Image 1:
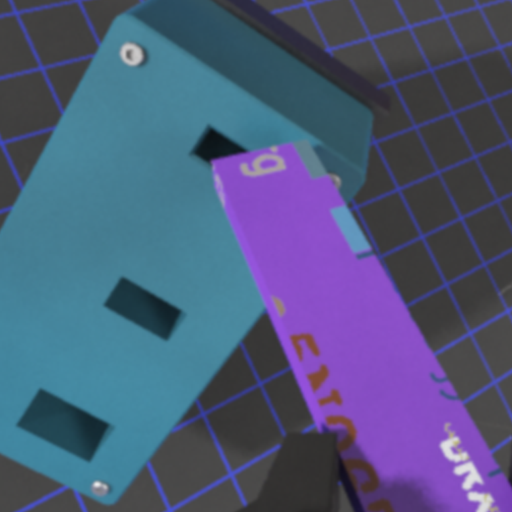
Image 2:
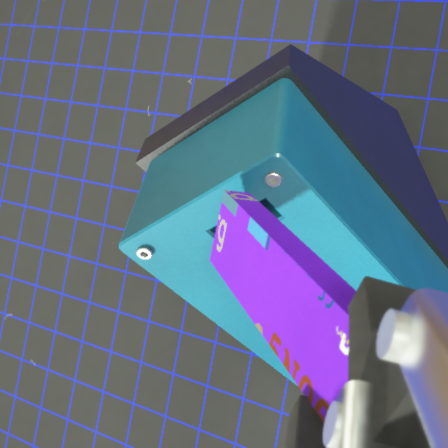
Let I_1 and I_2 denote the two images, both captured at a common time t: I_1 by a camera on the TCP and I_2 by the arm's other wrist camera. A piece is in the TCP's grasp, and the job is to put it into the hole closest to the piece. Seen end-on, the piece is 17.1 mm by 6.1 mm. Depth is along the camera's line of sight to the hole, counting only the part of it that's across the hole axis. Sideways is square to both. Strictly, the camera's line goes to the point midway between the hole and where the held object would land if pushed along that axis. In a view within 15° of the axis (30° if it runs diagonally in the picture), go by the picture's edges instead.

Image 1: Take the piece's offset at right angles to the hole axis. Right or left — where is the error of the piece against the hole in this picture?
Right

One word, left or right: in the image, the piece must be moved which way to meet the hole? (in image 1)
left

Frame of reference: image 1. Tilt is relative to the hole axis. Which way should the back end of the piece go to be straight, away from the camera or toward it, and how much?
Toward the camera, 4 degrees.

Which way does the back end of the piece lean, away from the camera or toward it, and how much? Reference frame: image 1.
Away from the camera, 4 degrees.

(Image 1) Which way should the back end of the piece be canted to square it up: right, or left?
It should be canted left.

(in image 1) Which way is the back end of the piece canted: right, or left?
It's canted right.

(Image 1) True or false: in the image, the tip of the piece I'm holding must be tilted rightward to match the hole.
True

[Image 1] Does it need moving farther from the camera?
Yes.

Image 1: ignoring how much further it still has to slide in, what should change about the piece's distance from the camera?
make it farther

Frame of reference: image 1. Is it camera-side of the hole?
Yes.

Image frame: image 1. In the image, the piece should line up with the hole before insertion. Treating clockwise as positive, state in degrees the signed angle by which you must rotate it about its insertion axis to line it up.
+35°
